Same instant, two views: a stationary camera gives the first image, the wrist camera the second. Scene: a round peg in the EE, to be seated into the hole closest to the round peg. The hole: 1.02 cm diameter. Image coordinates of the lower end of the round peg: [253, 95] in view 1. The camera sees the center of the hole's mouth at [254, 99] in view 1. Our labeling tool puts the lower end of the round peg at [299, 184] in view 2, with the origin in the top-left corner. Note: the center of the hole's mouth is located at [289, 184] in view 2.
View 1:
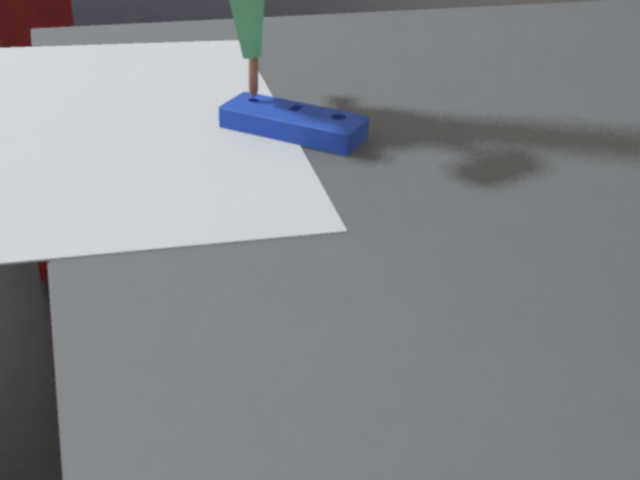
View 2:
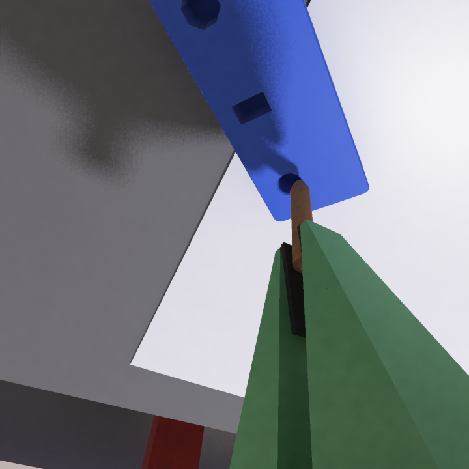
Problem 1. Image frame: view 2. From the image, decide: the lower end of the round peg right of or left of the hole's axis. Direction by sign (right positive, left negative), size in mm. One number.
3.9
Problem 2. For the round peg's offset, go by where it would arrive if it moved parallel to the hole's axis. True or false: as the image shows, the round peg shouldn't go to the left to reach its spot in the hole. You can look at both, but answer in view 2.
False
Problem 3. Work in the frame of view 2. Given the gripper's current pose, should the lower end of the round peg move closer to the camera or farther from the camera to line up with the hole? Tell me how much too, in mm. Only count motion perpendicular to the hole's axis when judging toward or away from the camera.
2.7 mm farther
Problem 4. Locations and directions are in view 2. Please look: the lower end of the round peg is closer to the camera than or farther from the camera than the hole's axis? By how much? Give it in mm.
2.7 mm closer
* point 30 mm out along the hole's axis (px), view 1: [254, 63]
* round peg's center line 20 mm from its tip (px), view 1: [253, 71]
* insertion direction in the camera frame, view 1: [-0.04, 0.87, 0.50]
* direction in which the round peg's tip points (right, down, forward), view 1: [-0.04, 0.87, 0.49]
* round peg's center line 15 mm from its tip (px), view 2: [301, 206]
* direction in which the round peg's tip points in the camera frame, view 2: [0.09, -0.66, 0.74]
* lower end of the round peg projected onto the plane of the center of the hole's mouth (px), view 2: [298, 178]
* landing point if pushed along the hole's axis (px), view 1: [253, 101]
